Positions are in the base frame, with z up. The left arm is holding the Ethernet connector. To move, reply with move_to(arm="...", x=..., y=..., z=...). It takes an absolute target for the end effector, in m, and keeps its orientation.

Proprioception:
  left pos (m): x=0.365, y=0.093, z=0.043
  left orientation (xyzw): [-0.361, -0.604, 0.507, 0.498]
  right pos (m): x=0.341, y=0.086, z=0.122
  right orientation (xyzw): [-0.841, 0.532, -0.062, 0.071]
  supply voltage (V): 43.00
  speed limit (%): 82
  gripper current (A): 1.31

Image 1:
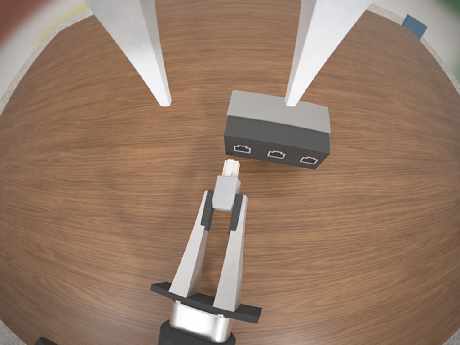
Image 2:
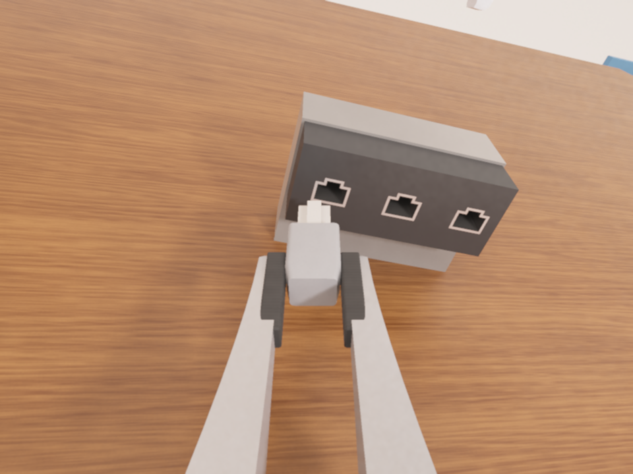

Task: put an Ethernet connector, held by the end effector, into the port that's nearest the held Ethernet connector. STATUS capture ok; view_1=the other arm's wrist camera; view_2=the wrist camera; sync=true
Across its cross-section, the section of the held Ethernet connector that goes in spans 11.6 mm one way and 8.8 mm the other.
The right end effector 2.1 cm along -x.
move_to(arm="right", x=0.320, y=0.086, z=0.122)
